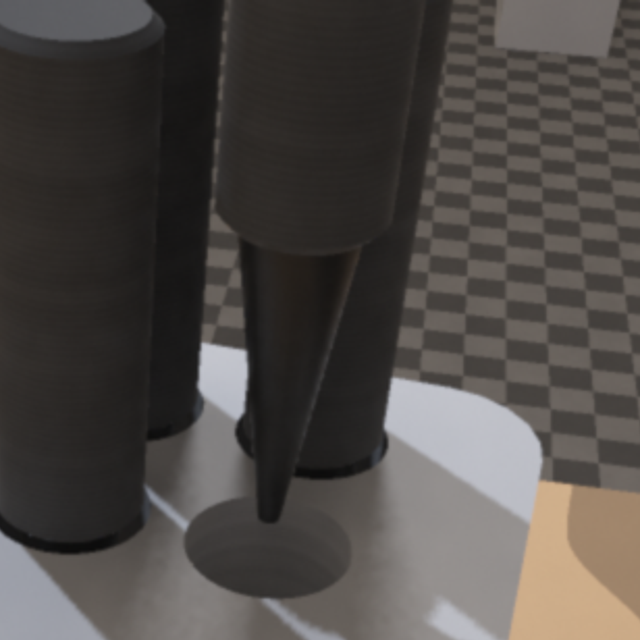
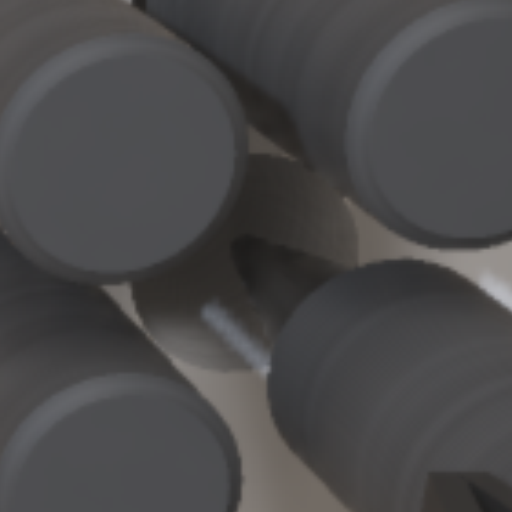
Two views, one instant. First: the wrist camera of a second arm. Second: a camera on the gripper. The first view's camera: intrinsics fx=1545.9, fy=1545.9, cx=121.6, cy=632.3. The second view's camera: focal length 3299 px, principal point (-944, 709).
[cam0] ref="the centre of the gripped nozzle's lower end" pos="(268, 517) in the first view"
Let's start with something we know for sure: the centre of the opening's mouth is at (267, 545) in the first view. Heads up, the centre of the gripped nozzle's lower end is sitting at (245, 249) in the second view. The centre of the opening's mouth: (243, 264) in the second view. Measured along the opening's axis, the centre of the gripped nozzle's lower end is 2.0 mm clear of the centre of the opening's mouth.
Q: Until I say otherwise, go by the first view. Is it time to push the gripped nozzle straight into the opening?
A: Yes. It's lined up and straight, so guide it straight in.
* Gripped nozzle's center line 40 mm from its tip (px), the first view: (316, 94)
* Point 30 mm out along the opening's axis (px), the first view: (300, 249)
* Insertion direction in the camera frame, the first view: [-0.03, 0.76, 0.65]
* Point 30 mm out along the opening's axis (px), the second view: (379, 385)
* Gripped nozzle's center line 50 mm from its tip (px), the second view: (498, 470)
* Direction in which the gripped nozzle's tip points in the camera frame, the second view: [0.05, -0.37, 0.93]
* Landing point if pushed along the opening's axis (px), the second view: (237, 242)
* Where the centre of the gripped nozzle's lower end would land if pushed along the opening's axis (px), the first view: (266, 534)
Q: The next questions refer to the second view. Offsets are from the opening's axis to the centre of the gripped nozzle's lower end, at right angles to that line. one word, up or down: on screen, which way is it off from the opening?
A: up
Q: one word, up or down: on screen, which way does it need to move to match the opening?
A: down
